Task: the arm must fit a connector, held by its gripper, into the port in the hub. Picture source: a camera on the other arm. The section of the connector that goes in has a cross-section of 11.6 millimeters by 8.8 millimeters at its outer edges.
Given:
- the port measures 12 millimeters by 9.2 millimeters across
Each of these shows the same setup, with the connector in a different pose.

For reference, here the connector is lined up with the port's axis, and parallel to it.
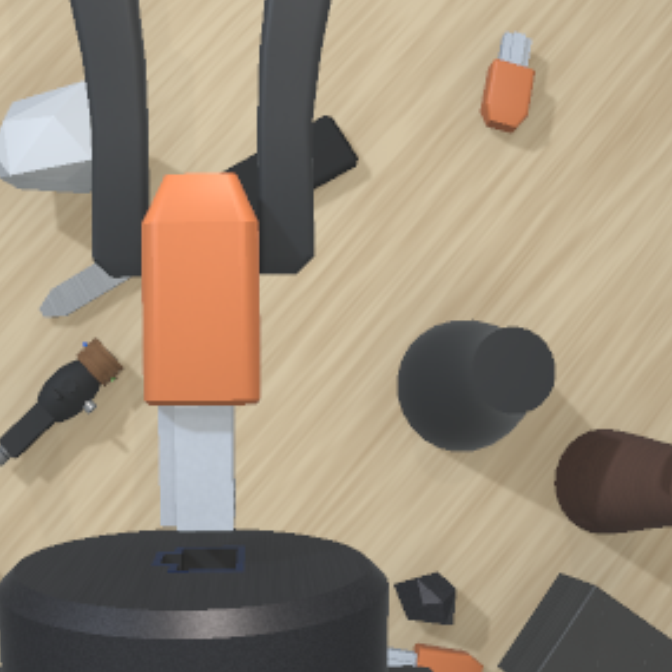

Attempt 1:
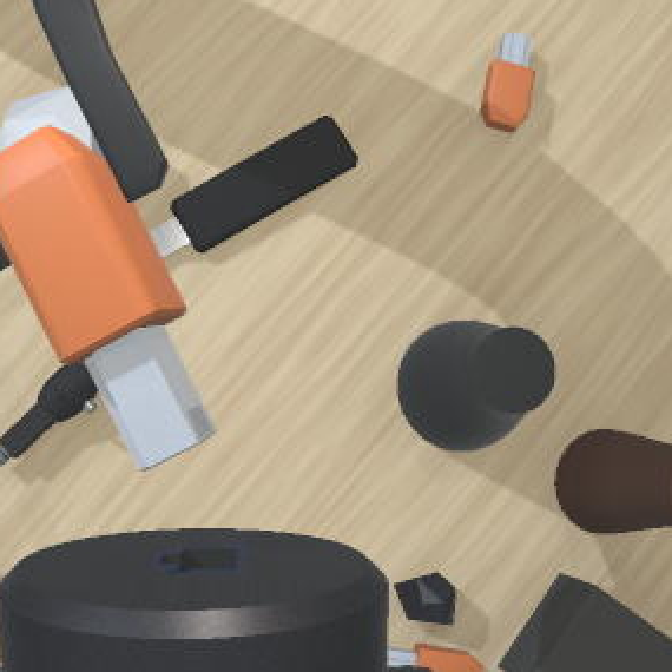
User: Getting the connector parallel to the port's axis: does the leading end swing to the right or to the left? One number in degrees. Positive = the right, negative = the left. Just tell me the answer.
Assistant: -26
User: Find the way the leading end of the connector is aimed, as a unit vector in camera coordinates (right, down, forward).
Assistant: [0.45, 0.89, 0.02]
